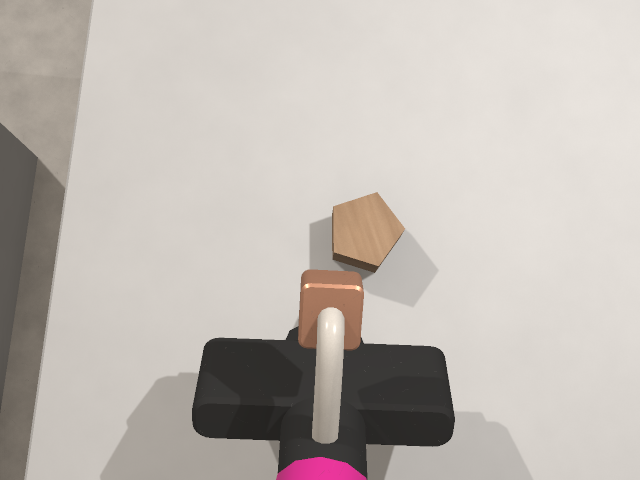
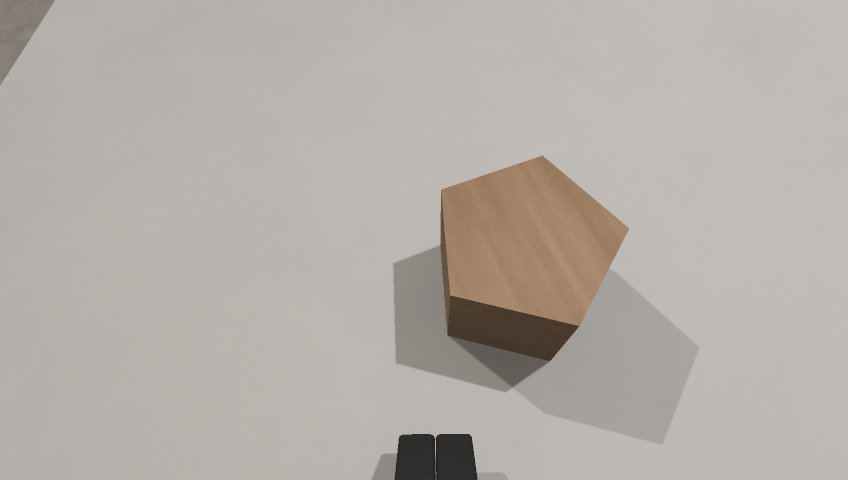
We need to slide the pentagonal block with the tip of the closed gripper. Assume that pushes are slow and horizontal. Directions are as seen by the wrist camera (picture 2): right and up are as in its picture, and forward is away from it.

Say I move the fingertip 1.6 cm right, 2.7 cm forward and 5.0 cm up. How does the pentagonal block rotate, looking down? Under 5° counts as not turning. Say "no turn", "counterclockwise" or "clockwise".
clockwise

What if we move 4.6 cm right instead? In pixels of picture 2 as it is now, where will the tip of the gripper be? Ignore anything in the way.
[616, 455]

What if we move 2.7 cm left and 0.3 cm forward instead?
[330, 448]

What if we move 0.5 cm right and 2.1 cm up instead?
[457, 369]
